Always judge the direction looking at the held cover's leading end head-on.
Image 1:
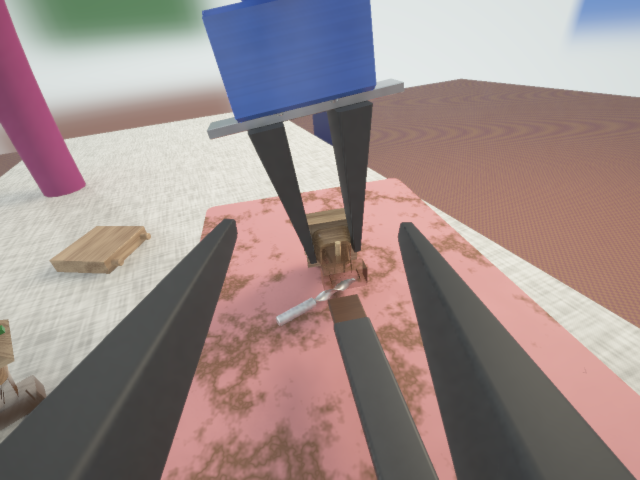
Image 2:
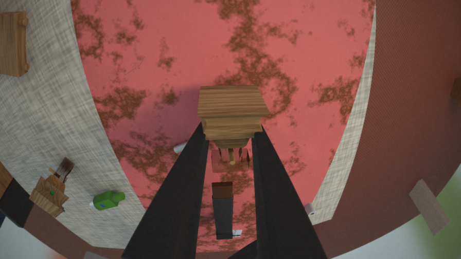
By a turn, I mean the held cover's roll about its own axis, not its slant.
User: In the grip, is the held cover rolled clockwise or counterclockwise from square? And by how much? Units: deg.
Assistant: 6° clockwise
